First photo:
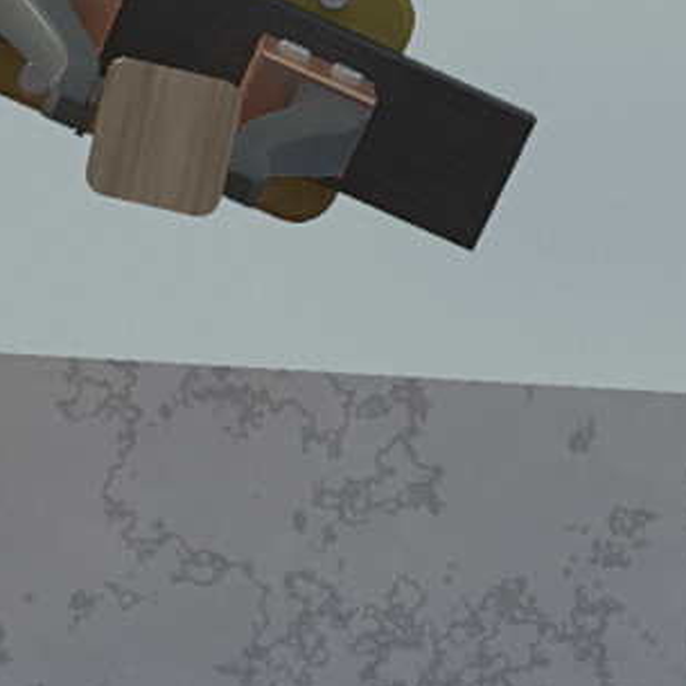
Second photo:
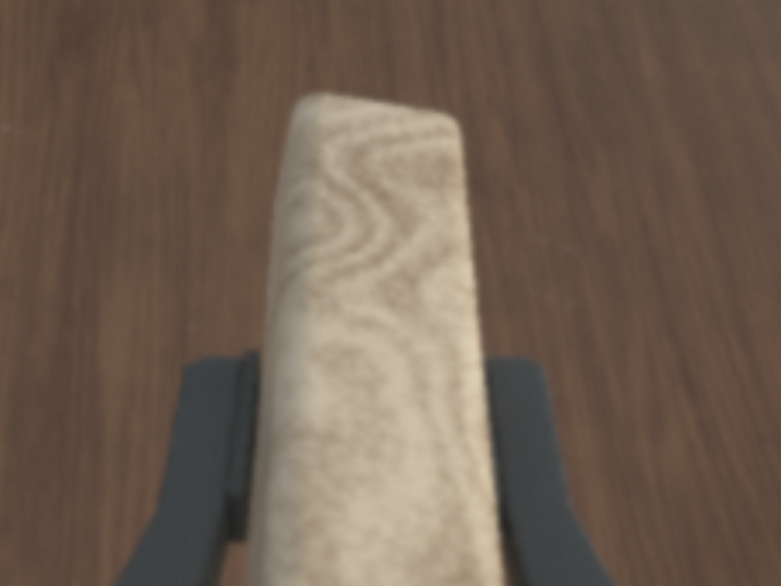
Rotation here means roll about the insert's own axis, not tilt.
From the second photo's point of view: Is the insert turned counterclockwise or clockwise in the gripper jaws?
clockwise
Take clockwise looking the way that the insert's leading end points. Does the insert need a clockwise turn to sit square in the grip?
no
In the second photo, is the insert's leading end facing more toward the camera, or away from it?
away
